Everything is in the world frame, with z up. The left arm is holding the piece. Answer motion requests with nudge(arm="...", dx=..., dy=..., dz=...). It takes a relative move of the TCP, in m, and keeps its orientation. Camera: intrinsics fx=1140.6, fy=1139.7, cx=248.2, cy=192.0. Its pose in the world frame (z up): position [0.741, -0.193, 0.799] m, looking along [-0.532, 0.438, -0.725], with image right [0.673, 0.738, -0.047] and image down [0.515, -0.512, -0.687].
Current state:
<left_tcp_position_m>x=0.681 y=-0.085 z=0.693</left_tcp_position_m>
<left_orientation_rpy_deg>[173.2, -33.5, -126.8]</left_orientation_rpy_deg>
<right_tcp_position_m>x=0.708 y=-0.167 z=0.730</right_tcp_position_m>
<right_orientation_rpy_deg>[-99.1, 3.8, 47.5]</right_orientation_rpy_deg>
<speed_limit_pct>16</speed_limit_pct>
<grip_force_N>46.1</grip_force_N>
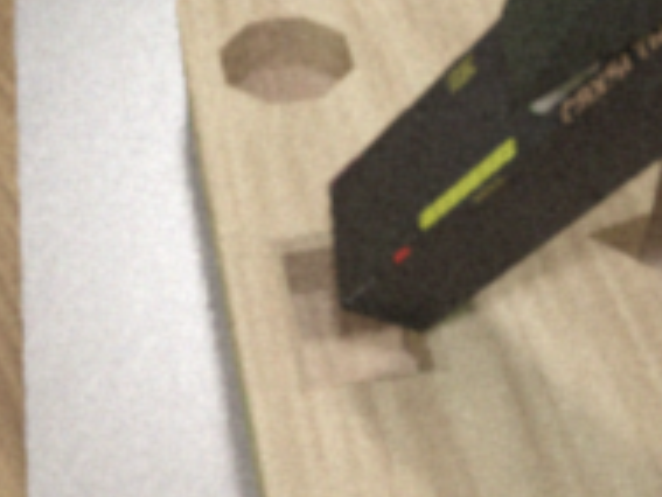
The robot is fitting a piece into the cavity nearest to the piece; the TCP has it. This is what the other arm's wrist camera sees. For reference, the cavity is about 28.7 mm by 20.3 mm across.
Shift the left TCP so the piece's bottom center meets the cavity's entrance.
nudge(arm="left", dx=0.001, dy=-0.004, dz=-0.006)
